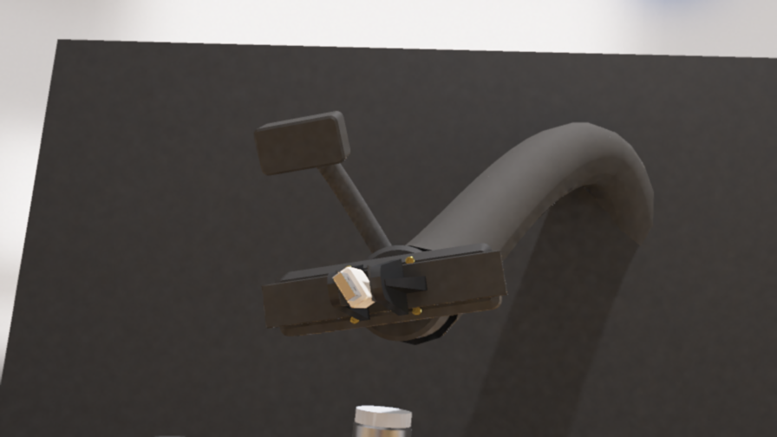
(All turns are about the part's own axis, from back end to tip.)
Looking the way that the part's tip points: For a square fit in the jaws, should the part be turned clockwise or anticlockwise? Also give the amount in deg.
anticlockwise, 26 deg

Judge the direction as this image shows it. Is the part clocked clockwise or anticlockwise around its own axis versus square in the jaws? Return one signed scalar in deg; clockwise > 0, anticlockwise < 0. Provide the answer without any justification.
-26
